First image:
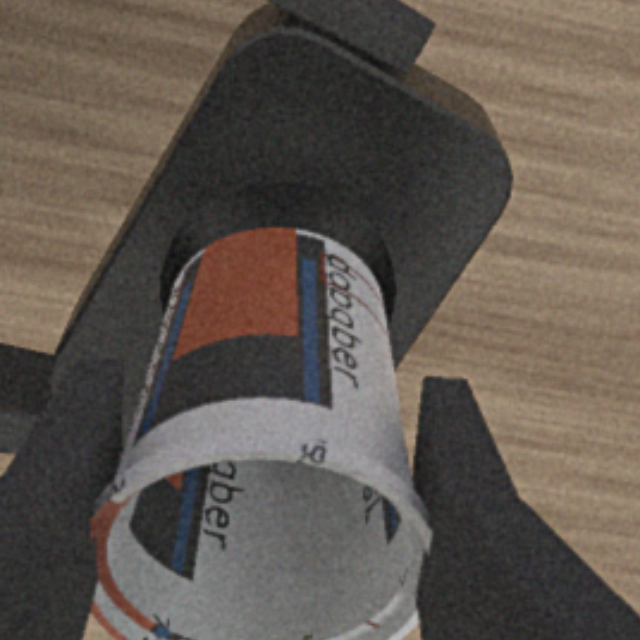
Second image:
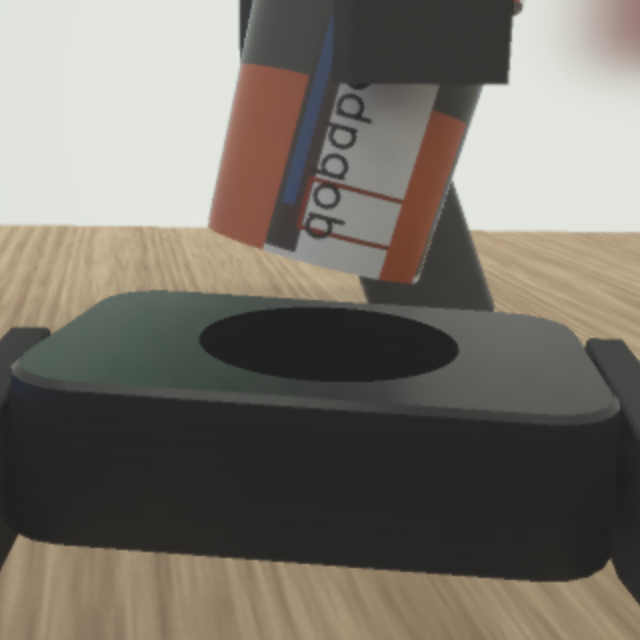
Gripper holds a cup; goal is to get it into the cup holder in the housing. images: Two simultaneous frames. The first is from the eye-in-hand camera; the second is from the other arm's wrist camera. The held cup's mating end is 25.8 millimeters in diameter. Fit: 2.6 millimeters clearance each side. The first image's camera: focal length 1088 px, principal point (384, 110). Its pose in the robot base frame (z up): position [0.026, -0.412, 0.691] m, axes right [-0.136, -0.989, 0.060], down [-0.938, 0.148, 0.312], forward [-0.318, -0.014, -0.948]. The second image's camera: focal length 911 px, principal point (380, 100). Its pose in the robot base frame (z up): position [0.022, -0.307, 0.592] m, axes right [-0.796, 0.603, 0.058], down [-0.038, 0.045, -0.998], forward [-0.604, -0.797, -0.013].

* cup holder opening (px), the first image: (278, 292)
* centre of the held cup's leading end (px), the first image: (277, 312)
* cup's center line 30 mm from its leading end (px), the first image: (263, 520)
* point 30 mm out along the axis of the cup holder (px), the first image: (268, 425)
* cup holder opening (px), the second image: (330, 339)
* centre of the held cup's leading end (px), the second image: (313, 251)
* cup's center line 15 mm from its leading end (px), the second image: (346, 130)
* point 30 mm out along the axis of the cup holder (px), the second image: (344, 90)
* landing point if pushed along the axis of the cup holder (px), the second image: (308, 340)
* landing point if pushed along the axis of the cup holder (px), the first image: (280, 273)
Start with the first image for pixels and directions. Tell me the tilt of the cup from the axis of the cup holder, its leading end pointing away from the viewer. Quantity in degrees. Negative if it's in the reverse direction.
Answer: -13.0
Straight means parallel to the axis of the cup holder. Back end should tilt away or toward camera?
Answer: toward
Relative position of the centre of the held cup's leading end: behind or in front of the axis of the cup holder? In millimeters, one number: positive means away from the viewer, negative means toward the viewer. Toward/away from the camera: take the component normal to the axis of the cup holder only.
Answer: -2.8
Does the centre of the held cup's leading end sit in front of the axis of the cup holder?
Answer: yes
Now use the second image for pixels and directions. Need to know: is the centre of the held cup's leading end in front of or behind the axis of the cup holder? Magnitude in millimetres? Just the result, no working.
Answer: in front, 0.9 mm
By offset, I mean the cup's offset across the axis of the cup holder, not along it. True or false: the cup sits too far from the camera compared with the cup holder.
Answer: False
